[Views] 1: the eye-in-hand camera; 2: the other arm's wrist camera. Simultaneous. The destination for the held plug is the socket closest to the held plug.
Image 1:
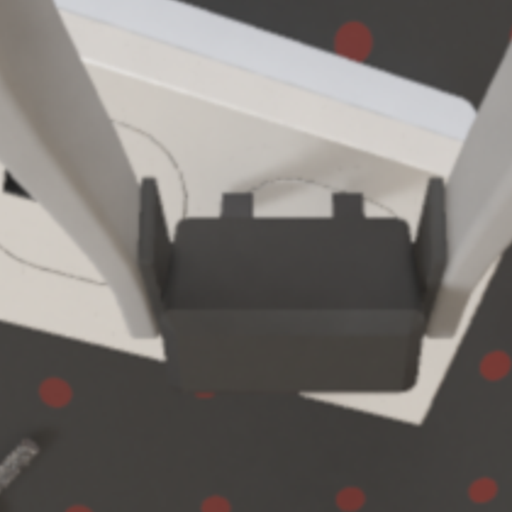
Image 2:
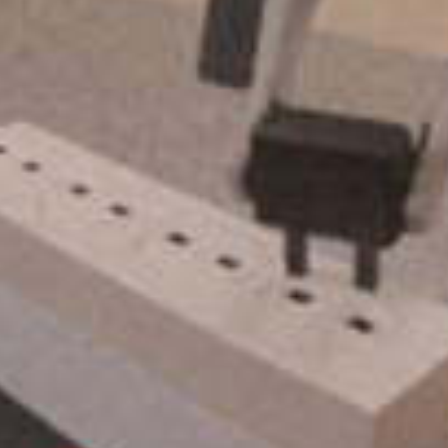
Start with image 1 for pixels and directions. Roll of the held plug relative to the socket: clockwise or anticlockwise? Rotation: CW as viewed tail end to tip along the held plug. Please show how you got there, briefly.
Across its tip, its midline runs from (222, 200) to (362, 200)
Matched to the socket, that would run from (224, 180) to (357, 220)
So it's rolled about 18° anticlockwise
Answer: Anticlockwise
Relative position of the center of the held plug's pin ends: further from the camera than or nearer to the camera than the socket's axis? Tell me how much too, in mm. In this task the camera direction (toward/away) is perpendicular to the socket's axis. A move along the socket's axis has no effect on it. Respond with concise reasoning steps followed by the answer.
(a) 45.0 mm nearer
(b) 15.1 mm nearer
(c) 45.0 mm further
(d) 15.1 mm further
Image 1: tip at (292, 200), socket at (314, 266)
Image 2: tip at (331, 281), socket at (329, 310)
Let g be the gap along the axis, d the offset away from image 1's camera, and s the offset to the right in image 1
s ≈ -2.7 mm
In image 1 it looks -13.4 mm out along the axis: 0.41 g + 0.91 d + 0.01 s = -13.4
In image 2 it looks 8.7 mm out along the axis: 0.86 g - 0.51 d - 0.08 s = 8.7
Solving: g = 0.9 mm, d = -15.1 mm
Answer: b
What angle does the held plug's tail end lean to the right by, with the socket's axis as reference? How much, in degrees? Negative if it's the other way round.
-4
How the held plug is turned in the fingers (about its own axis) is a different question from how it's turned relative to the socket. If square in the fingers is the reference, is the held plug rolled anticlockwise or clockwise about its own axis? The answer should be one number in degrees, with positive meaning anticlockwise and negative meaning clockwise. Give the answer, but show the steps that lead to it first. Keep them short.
Across its tip, its midline runs from (222, 200) to (362, 200)
Square in the fingers, that would run from (222, 200) to (362, 200)
So it's rolled about 0°
Answer: 0
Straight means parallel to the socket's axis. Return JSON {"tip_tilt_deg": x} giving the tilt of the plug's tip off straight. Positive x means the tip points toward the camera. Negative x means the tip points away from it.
{"tip_tilt_deg": 8}
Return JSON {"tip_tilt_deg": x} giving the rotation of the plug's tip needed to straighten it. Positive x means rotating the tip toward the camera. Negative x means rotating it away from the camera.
{"tip_tilt_deg": -8}
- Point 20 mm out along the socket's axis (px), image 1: (320, 309)
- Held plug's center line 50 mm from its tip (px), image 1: (292, 352)
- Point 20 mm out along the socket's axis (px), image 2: (335, 248)
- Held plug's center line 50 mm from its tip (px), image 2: (330, 131)
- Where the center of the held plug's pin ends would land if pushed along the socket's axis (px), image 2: (331, 284)
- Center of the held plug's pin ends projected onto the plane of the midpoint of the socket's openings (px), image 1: (292, 198)
